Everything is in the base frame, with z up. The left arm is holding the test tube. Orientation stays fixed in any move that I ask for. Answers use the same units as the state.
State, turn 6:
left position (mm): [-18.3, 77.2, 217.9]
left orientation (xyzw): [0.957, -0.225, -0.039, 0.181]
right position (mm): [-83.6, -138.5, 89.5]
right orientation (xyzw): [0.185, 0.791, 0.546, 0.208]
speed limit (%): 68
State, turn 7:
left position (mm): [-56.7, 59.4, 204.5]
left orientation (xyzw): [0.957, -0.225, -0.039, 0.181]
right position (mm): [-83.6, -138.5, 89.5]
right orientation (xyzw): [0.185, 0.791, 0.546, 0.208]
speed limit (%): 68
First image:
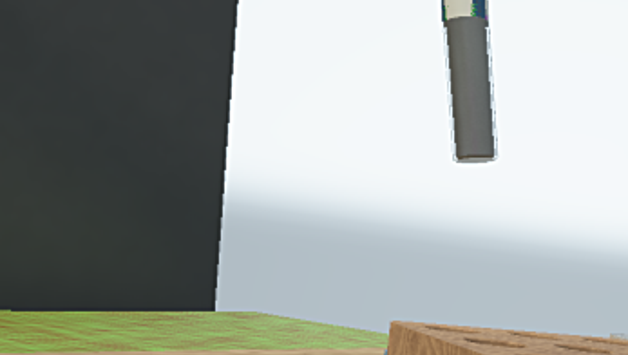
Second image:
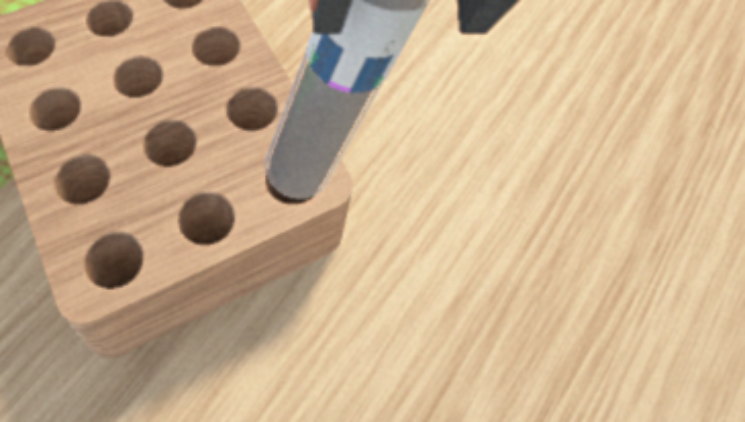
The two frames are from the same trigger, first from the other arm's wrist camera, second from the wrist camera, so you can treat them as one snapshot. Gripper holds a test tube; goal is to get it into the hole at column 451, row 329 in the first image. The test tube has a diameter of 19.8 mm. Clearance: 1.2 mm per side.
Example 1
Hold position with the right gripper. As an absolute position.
[-83.6, -138.5, 89.5]
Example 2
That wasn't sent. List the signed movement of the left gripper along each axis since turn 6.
[-38.4, -17.8, -13.4]
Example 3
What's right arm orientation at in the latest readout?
[0.185, 0.791, 0.546, 0.208]
